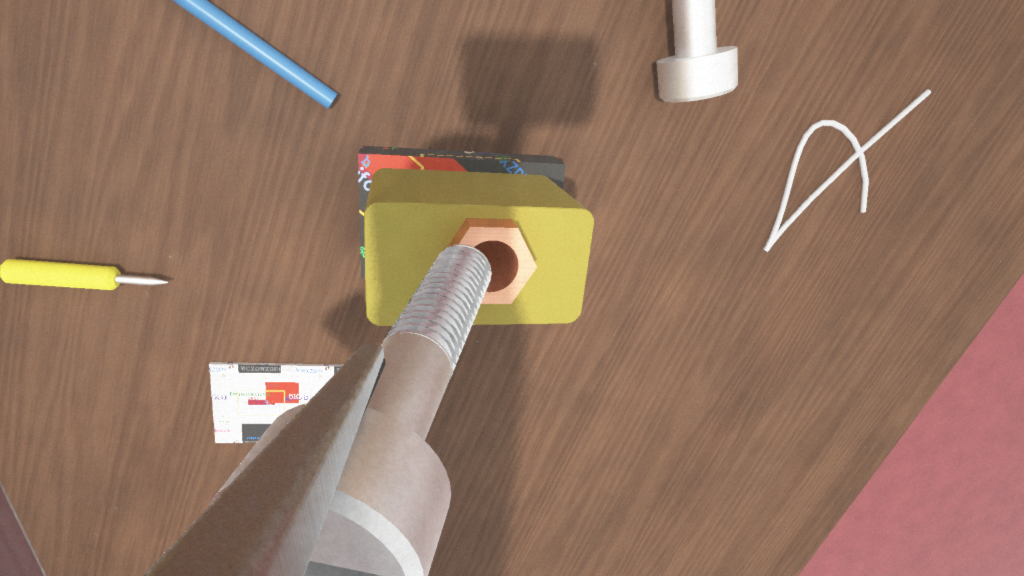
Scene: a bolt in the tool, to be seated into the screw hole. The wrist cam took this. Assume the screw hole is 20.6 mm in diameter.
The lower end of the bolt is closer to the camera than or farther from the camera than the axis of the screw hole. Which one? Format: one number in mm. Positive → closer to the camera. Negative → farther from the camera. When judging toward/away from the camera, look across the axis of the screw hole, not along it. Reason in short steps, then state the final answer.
Leading end at x=463, y=269, screw hole at x=491, y=266
Gap along the axis ≈ 14.1 mm
Pushed straight in, it lands at x=459, y=255
Its miss has a component of 21.7 px closer to the camera
Scale that way ≈ 2.54 px/mm
Offset = 21.7 / 2.54 = 8.5 mm
=> 8.5

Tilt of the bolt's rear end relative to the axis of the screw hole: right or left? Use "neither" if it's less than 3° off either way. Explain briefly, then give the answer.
Leading end at x=463, y=269
50 mm back along its center line: x=418, y=356
If it were straight, that would be at x=485, y=339
The difference has a component of 69.2 px left
At about 3.91 px/mm, that's 69.2 / 3.91 = 17.7 mm
Its rear end leans asin(17.7 / 50) = 21° that way, so its leading end points right
=> Left

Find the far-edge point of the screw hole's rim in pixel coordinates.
x=500, y=290

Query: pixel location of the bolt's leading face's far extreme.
x=472, y=292

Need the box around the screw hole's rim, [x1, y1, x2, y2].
[463, 240, 518, 292]

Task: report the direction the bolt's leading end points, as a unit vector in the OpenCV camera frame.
[0.15, -0.47, 0.87]
